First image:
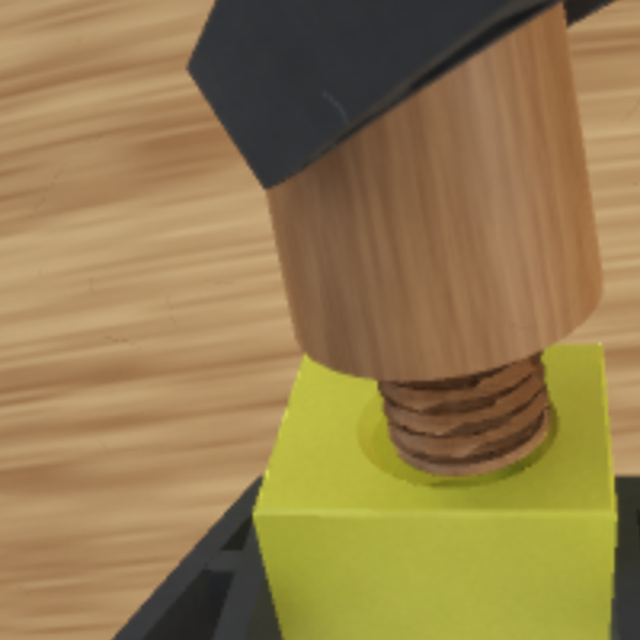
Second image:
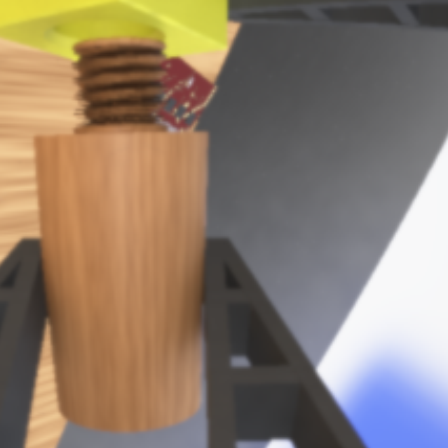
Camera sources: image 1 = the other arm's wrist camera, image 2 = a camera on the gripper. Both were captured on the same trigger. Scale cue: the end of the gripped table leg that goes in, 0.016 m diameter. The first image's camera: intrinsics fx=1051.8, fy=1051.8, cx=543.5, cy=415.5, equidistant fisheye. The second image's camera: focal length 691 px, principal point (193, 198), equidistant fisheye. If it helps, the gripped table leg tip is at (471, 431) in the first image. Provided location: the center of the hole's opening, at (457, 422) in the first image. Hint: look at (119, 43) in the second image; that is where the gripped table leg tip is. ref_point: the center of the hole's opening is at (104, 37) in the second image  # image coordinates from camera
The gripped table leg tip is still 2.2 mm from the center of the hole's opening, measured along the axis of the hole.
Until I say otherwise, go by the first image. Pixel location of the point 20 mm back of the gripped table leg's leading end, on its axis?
(437, 243)

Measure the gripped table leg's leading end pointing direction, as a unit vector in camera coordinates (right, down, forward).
[0.11, 0.83, 0.55]

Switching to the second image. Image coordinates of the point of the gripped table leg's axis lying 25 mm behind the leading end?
(122, 196)

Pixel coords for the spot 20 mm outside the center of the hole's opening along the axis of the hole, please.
(103, 154)

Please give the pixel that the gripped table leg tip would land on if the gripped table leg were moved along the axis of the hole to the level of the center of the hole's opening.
(119, 30)

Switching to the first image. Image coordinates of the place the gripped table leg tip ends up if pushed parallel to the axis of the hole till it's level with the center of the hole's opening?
(472, 448)

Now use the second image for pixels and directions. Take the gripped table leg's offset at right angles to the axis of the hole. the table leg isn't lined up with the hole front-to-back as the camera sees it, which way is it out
forward, toward the camera

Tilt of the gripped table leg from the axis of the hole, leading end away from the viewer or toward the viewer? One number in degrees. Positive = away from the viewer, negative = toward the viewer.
-7

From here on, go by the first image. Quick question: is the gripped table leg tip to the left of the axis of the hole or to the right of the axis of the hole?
right

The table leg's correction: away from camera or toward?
Away from the camera.

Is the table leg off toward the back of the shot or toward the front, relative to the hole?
Toward the front
